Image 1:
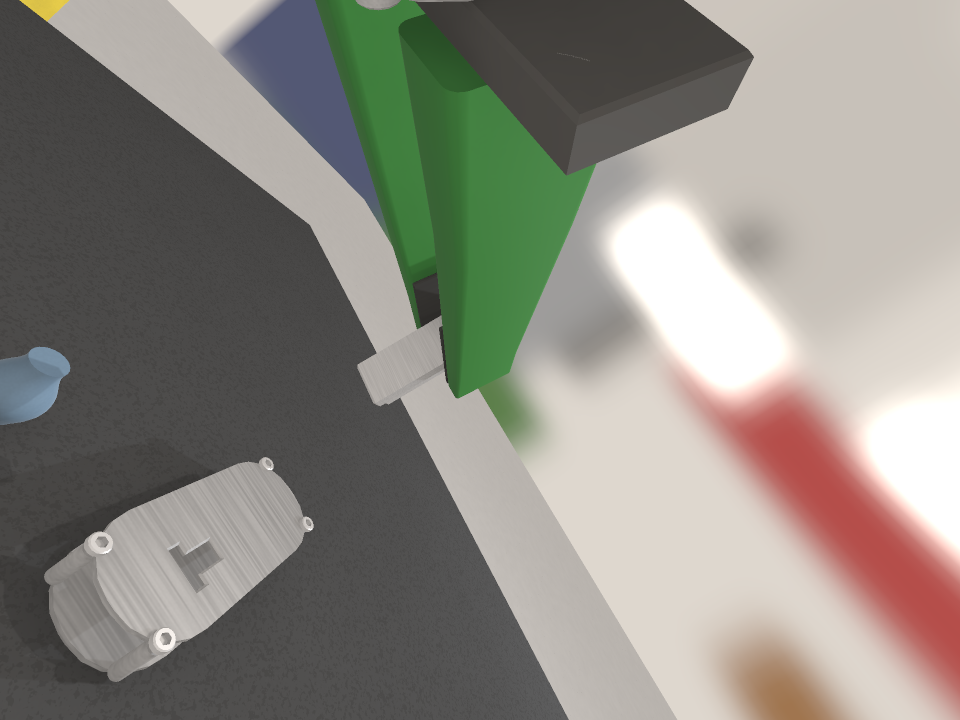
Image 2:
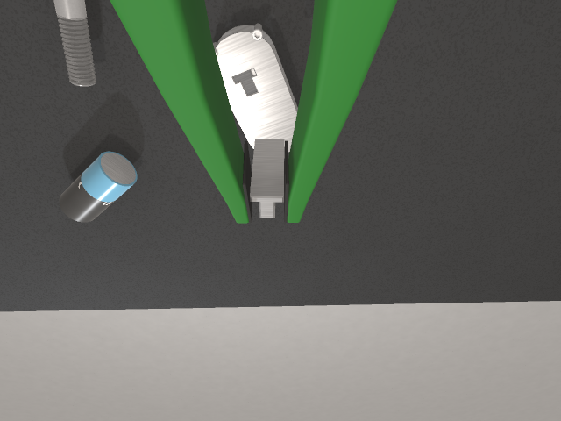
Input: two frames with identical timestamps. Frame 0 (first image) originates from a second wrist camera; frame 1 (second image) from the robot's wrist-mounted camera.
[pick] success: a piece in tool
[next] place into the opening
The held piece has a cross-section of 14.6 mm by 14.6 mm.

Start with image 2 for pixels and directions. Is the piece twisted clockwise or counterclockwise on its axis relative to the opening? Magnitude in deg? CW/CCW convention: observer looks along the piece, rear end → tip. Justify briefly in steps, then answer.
Across its tip, its midline runs from (257, 149) to (282, 149)
Matched to the opening, that would run from (258, 152) to (281, 145)
So it's rolled about 21° clockwise
Answer: Clockwise, 21 degrees

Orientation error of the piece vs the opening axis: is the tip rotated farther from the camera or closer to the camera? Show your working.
If it were straight, the piece would be seen about 31° from end-on
It's seen about 39° from end-on
Its rear end leans 39 - 31 = 8° farther from the camera, so its tip points closer to the camera
Answer: Closer

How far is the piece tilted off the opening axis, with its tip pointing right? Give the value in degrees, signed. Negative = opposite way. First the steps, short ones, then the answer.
Tip at (270, 149)
30 mm back along its center line: (267, 191)
If it were straight, that would be at (269, 184)
The difference has a component of 0.6 px left
At about 2.2 px/mm, that's 0.6 / 2.2 = 0.3 mm
Its rear end leans asin(0.3 / 30) = 1° that way, so its tip points right
Answer: 1

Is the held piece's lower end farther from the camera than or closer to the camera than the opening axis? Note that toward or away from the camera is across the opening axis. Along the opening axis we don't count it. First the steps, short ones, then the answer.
Image 2: tip at (270, 149), opening at (247, 83)
Image 1: tip at (373, 391), opening at (200, 558)
Let g be the gap along the axis, d the offset away from image 2's camera, and s the offset to the right in image 2
s ≈ 16.0 mm
In image 2 it looks 29.1 mm out along the axis: 0.36 g + 0.93 d - 0.08 s = 29.1
In image 1 it looks 62.5 mm out along the axis: 0.73 g + 0.59 d + 0.34 s = 62.5
Solving: g = 75.3 mm, d = 3.5 mm
Answer: Farther

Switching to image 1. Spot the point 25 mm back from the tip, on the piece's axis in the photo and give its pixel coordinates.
(440, 351)

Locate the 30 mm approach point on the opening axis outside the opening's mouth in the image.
(271, 509)

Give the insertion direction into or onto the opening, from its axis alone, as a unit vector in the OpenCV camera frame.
[-0.81, 0.57, 0.13]

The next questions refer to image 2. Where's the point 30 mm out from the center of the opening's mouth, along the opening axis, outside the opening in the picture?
(244, 102)

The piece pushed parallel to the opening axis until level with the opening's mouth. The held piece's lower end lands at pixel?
(271, 91)

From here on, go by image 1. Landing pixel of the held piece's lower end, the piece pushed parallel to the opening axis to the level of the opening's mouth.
(201, 514)

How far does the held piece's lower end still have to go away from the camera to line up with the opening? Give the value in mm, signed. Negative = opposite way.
-11.2

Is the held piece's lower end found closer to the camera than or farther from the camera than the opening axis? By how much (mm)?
Farther, 11.2 mm
